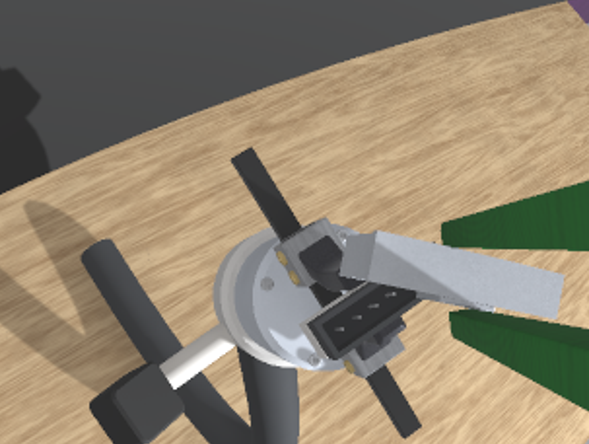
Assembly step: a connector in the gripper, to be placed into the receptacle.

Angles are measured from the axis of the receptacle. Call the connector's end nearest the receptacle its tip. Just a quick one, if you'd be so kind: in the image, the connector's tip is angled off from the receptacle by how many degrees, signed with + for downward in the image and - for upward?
-8°
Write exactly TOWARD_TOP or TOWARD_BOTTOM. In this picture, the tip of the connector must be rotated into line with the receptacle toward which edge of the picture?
TOWARD_BOTTOM
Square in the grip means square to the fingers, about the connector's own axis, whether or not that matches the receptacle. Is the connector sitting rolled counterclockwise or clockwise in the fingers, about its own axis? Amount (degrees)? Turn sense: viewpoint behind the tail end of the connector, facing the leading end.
18 degrees clockwise
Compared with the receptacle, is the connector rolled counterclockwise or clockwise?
Clockwise
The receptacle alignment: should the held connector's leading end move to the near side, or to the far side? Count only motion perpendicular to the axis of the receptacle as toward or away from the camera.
Far side
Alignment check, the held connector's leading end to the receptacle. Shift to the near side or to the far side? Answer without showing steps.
Far side
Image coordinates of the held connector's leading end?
(427, 273)
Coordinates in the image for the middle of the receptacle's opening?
(387, 299)
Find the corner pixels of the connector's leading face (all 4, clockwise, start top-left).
(346, 235), (507, 271), (500, 307), (338, 275)
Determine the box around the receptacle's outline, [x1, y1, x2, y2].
[321, 248, 449, 352]
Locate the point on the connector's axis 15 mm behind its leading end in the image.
(457, 275)
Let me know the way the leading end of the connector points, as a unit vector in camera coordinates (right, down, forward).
[-0.20, -0.08, 0.98]
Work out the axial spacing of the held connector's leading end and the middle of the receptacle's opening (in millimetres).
40.8
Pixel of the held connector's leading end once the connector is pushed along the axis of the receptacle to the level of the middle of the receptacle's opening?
(372, 286)
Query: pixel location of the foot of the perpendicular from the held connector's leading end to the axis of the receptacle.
(446, 289)
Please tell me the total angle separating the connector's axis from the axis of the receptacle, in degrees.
8
